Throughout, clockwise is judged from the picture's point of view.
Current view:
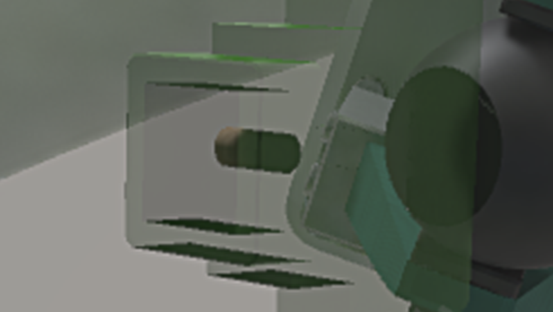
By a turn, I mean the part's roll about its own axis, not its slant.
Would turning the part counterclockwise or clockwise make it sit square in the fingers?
Clockwise
